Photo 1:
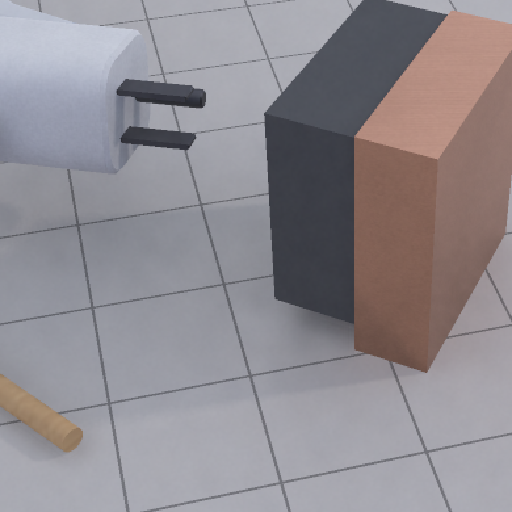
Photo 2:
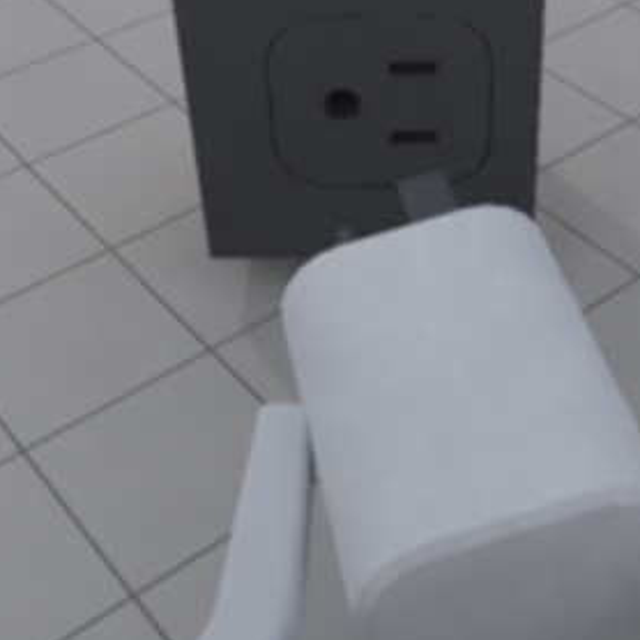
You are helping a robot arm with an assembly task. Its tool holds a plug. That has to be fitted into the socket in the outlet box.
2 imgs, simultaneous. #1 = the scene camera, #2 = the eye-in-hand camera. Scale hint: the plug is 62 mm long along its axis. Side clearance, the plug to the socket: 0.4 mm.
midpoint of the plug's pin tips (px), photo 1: (197, 109)
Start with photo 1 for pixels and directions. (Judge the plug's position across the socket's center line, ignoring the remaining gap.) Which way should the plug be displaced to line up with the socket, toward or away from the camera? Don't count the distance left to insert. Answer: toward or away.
away
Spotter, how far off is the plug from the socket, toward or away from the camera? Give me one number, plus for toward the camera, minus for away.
+2.7 mm
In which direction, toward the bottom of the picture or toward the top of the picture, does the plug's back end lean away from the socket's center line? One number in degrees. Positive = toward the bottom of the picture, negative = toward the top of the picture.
9
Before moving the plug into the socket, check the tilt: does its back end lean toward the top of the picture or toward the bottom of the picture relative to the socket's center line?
down
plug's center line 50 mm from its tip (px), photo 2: (496, 522)
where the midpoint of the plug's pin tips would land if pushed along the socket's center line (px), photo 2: (393, 95)
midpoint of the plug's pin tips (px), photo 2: (390, 225)
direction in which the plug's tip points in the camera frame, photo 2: [-0.24, -0.59, 0.77]
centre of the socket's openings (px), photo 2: (380, 105)
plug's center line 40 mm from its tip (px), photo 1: (41, 92)
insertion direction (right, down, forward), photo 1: [0.92, 0.28, -0.29]
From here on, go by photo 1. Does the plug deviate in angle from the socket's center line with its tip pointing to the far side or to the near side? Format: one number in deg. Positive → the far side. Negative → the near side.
10
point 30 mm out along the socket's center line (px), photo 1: (206, 111)
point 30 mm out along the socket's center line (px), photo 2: (375, 230)
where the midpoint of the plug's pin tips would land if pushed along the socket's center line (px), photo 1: (312, 140)
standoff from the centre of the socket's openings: 31.0 mm
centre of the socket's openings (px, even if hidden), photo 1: (316, 141)
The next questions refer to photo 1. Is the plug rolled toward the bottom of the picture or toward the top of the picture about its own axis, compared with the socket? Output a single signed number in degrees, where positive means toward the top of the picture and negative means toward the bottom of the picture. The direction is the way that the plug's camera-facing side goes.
9
